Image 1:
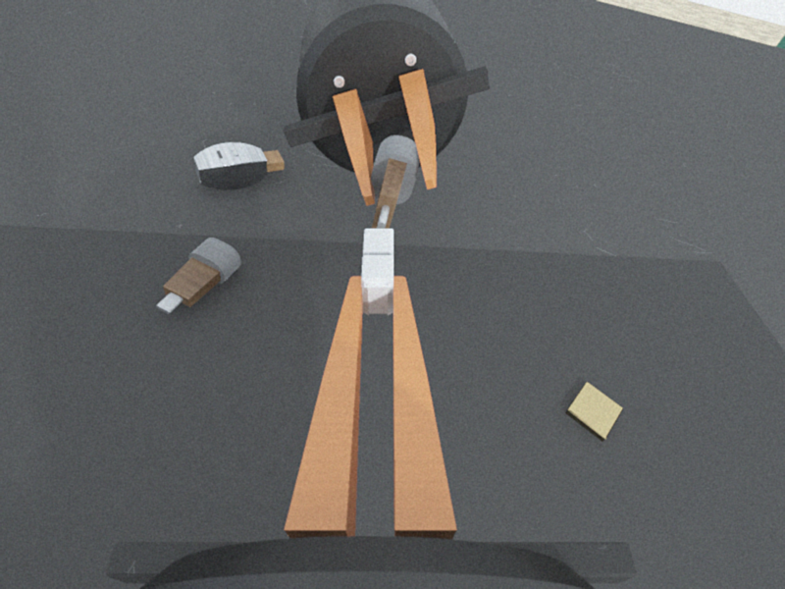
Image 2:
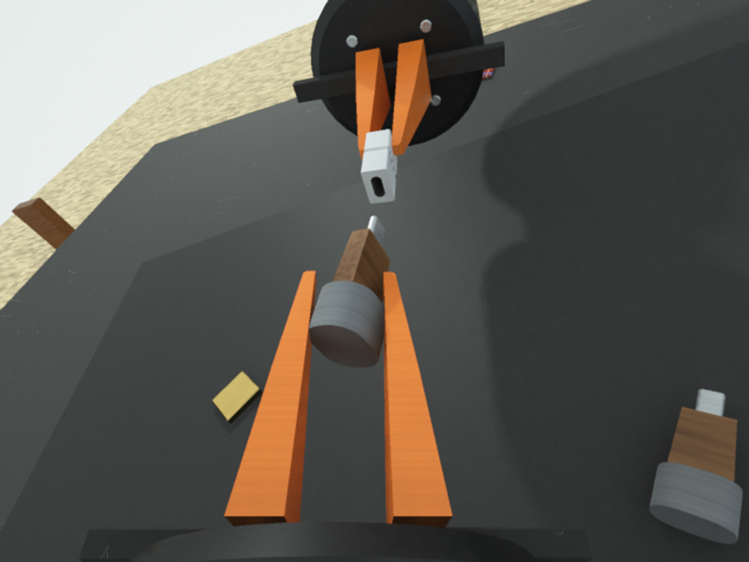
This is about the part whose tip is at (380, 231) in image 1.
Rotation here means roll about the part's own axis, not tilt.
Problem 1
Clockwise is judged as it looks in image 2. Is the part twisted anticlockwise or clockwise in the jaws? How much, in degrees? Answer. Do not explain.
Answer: 28° anticlockwise
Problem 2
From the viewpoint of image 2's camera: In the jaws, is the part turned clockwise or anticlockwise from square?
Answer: Anticlockwise
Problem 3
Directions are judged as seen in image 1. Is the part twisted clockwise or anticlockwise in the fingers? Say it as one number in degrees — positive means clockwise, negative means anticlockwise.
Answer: 28
